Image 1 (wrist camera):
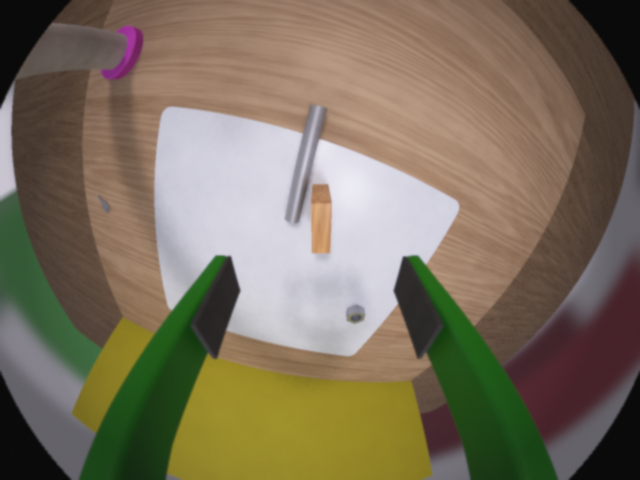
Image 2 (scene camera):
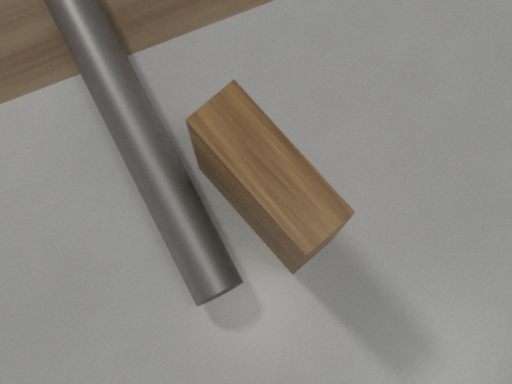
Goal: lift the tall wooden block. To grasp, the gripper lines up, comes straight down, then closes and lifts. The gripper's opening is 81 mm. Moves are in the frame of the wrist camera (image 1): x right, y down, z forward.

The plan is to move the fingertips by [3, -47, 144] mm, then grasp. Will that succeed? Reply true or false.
true

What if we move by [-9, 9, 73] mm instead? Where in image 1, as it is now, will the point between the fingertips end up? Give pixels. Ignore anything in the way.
[307, 272]

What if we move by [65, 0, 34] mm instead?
[414, 265]

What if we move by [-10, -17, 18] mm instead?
[299, 240]

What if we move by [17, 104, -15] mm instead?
[345, 442]

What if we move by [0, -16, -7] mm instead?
[316, 242]

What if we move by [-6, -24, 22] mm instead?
[306, 228]

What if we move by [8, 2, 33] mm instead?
[330, 270]

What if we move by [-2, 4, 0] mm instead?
[311, 284]
